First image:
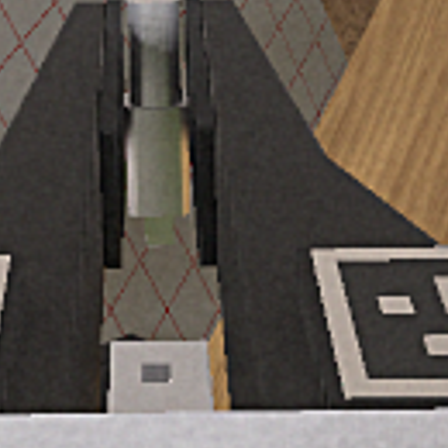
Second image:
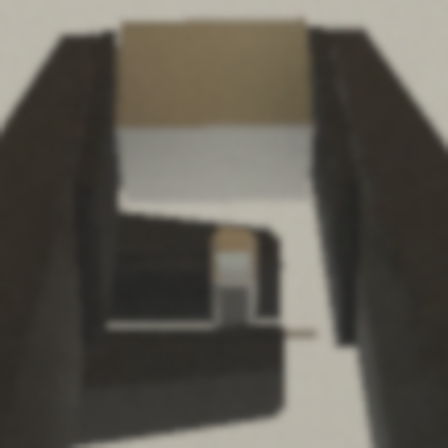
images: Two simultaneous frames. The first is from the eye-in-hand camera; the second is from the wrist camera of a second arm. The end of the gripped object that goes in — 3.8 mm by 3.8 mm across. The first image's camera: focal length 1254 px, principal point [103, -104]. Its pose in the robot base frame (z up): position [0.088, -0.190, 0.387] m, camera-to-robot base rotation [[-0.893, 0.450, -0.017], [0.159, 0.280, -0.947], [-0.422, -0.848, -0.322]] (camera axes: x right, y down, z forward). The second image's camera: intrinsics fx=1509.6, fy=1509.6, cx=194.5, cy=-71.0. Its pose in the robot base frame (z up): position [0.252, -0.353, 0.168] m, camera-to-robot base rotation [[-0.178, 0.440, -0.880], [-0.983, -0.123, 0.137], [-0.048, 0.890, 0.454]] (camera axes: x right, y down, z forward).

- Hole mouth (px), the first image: [156, 372]
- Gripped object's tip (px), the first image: [159, 238]
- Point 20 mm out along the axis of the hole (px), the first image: [152, 248]
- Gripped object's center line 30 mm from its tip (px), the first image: [153, 32]
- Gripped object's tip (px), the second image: [233, 239]
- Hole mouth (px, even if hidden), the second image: [239, 154]
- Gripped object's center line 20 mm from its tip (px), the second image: [234, 310]
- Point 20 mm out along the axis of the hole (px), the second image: [240, 238]
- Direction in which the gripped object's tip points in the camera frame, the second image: [-0.03, -0.65, -0.76]
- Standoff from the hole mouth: 22 mm
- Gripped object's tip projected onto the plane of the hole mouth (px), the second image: [232, 147]
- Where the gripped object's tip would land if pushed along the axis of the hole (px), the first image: [163, 376]
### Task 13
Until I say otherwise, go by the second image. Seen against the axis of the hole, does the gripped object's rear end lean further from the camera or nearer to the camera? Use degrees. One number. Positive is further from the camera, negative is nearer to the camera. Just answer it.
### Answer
0
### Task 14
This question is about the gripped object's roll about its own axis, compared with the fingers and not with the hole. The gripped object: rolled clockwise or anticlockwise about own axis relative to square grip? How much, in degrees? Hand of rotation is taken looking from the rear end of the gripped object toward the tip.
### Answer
Can't tell exactly from this view: somewhere between 14 degrees clockwise and 16 degrees anticlockwise. A closer look or another angle would help.
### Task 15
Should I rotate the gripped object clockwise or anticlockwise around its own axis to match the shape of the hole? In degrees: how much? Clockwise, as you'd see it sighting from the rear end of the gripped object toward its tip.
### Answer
Hard to tell from this view: probably between 27 degrees clockwise and 3 degrees anticlockwise. I'd look again from closer, or from another side.
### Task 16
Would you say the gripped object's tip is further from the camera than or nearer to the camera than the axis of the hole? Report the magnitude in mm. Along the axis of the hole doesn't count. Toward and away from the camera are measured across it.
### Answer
Further, 1 mm
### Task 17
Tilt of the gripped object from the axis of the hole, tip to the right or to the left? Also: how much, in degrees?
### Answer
0 degrees
